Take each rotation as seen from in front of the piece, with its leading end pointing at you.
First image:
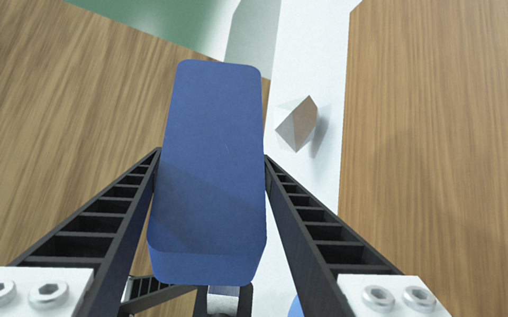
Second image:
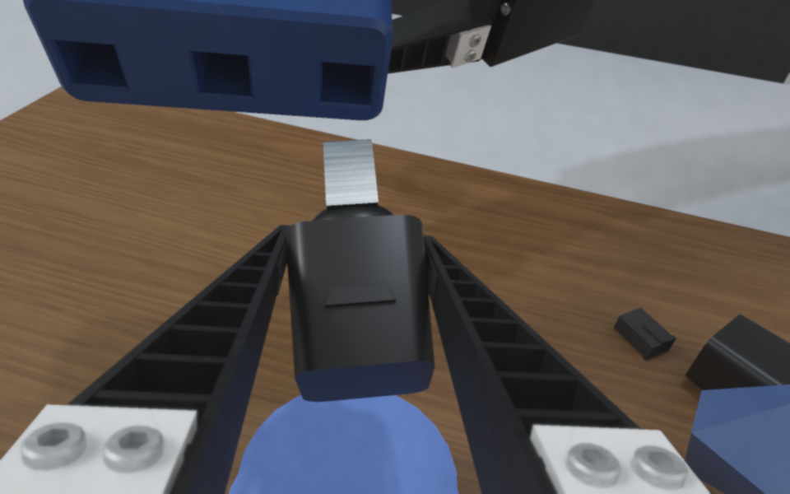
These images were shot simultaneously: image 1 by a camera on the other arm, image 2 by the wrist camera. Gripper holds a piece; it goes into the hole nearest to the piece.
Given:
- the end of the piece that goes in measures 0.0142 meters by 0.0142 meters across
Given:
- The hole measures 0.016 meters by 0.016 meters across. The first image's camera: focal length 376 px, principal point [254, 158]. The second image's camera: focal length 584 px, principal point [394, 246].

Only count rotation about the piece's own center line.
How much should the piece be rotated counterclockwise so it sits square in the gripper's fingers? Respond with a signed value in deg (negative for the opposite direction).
5
